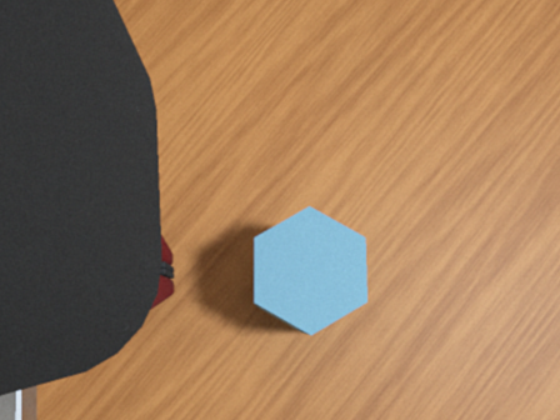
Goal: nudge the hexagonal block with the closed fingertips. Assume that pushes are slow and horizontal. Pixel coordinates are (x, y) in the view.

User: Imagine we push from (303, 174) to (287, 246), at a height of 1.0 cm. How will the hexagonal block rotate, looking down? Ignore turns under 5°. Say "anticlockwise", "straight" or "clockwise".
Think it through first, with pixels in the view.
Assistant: In the view, it goes mostly down.
The center of mass is at (305, 275).
The push's line passes left of the center of mass.
Pushing down, left of the center of mass, turns it counterclockwise.
Answer: anticlockwise
